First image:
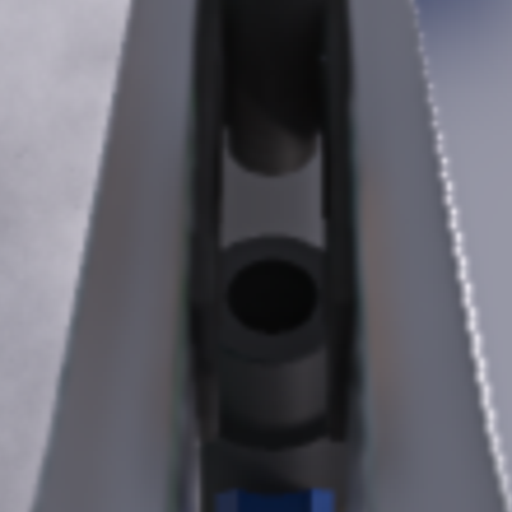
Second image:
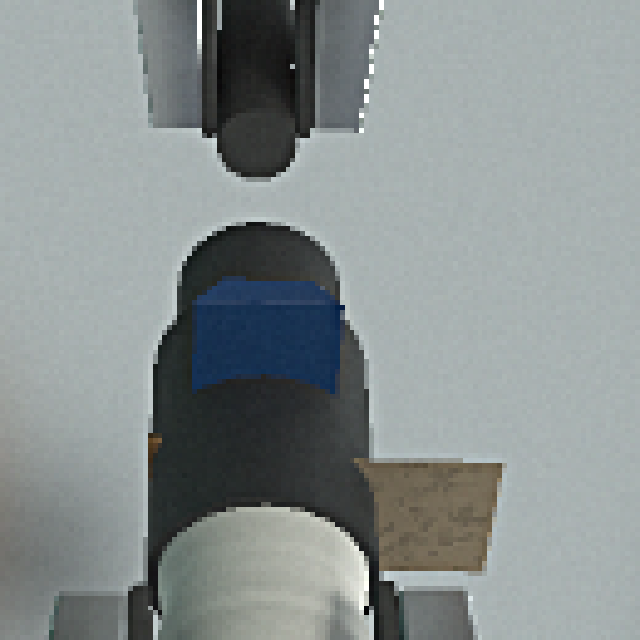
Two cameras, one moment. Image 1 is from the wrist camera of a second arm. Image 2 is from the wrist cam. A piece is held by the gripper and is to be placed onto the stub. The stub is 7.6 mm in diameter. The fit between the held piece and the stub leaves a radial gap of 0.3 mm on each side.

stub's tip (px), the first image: (272, 139)
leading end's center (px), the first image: (272, 295)
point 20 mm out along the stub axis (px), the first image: (272, 286)
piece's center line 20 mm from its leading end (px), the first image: (272, 415)
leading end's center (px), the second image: (258, 287)
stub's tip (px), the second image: (257, 146)
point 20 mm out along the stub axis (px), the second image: (258, 277)
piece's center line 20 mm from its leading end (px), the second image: (261, 442)
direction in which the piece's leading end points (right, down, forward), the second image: [-0.03, -0.77, 0.64]
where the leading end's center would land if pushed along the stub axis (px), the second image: (257, 146)
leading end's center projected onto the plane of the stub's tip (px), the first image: (272, 139)
